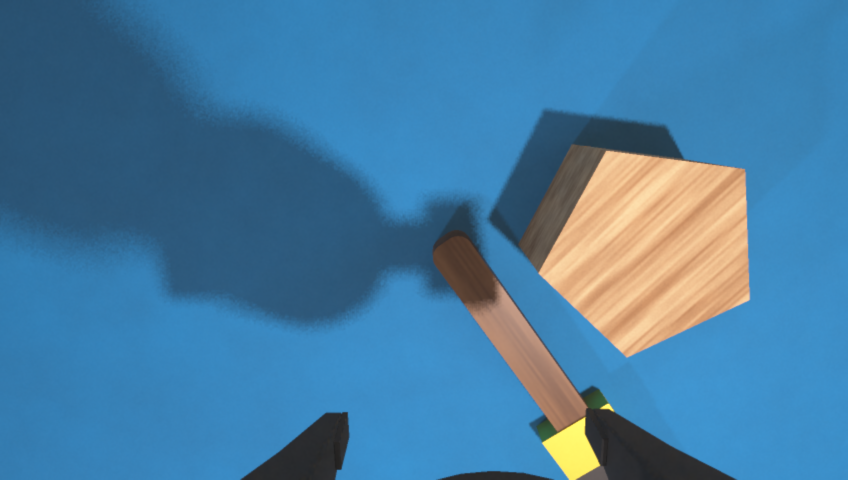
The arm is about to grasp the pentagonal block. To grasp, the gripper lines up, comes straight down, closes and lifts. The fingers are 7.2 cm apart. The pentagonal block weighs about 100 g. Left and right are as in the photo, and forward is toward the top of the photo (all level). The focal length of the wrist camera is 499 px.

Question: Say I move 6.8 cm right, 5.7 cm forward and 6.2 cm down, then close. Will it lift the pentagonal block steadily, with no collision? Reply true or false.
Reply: true
